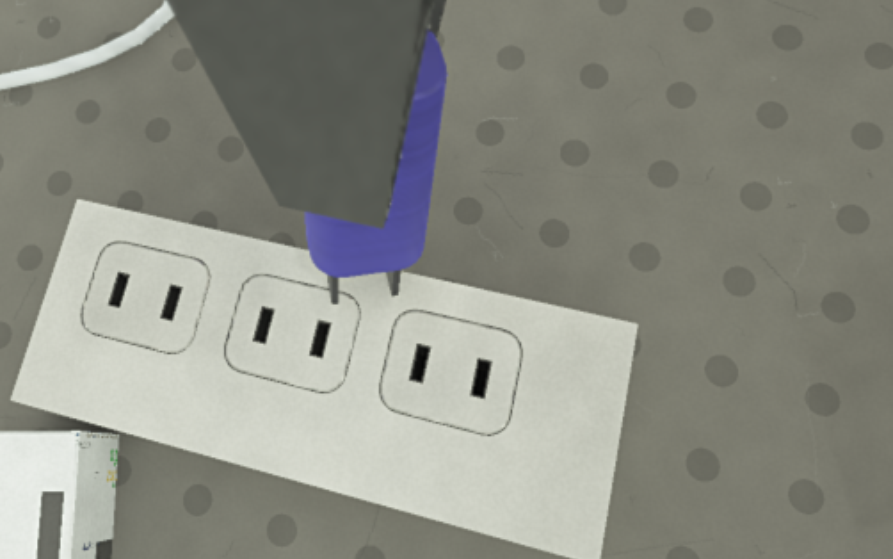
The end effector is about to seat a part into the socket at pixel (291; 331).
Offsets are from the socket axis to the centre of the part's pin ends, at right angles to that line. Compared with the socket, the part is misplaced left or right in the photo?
Right
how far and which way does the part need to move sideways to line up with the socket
15.5 mm left
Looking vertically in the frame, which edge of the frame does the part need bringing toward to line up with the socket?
The bottom edge
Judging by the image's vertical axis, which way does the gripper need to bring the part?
Down
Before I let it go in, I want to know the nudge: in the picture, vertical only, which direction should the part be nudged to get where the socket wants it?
Down
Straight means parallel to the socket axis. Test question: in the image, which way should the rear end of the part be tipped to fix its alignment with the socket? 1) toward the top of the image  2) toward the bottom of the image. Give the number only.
2
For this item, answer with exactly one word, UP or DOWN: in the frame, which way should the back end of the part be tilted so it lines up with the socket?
DOWN
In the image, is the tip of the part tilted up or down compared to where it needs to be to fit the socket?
down
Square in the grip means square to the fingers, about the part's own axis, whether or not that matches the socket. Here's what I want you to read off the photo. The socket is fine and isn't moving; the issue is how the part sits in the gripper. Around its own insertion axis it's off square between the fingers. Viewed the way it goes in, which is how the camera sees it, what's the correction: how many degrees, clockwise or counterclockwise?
25 degrees clockwise
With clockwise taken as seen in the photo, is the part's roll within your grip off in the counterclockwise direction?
Yes
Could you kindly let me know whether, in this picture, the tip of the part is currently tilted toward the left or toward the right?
The tip is tilted toward the left.
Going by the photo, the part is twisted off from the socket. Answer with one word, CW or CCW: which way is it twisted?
CCW
